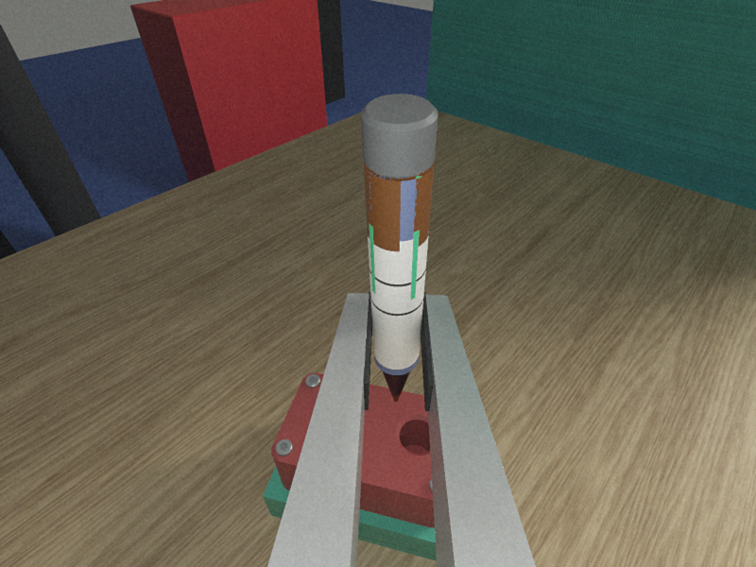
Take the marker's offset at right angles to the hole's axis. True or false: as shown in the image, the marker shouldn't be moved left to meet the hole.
True

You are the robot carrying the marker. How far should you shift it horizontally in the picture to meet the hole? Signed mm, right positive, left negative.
+10.0 mm

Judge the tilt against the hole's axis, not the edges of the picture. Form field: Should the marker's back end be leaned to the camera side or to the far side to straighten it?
The back end should be leaned 4.4° to the far side.

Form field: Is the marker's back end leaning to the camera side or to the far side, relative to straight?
The back end leans 4.4° to the camera side.
